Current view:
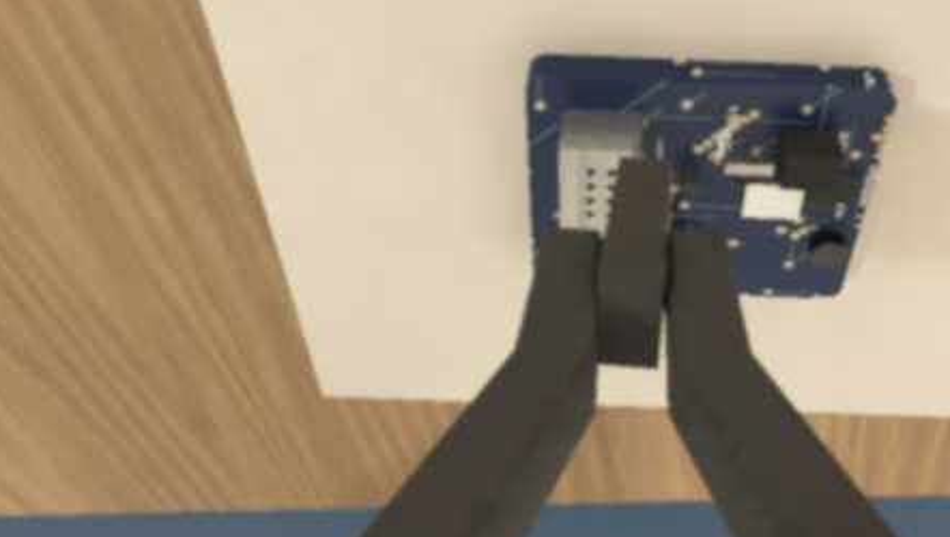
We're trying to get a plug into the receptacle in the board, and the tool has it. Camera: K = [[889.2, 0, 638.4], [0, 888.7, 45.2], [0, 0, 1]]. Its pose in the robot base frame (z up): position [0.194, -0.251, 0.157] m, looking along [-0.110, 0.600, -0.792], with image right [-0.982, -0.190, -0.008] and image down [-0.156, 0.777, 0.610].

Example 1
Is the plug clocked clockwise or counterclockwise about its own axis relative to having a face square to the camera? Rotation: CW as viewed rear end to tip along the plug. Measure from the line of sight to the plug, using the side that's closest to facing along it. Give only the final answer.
Counterclockwise

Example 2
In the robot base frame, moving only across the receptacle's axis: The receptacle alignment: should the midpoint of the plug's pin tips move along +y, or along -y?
+y

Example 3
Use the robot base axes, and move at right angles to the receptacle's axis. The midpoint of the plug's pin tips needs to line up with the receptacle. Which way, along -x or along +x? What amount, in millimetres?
+x, 6 mm

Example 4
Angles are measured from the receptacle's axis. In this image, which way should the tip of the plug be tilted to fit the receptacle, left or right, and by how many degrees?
Left, 5 degrees

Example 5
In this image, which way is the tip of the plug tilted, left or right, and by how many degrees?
Right, 5 degrees

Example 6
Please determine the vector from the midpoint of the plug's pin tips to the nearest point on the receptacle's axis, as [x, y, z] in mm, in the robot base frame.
[6.2, 11.1, 0.0]

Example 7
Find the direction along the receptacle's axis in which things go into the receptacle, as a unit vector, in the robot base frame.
[0.00, 0.00, -1.00]

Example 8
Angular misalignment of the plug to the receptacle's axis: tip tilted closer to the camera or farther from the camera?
Farther

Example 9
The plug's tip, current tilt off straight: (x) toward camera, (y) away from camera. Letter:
y

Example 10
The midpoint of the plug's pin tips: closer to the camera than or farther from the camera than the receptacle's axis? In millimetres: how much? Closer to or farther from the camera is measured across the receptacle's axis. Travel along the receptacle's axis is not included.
Closer, 10 mm

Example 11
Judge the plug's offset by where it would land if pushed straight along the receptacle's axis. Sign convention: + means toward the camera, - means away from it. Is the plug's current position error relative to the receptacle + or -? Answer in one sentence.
The error is +.

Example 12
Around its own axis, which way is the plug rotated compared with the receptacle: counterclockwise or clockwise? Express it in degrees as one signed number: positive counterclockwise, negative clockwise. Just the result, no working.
+2

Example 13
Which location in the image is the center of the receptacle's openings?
(600,195)

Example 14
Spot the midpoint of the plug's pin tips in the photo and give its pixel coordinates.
(649,169)

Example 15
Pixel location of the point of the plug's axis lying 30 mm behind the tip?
(633,289)

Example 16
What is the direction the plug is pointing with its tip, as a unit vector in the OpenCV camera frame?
[0.08, -0.39, 0.92]

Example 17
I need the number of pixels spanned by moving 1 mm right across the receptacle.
5.8

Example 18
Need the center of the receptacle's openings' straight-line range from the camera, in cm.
15.5 cm

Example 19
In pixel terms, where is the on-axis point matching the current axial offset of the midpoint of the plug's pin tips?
(599,210)

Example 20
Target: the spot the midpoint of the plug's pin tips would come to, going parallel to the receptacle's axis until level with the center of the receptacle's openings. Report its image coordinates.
(649,154)
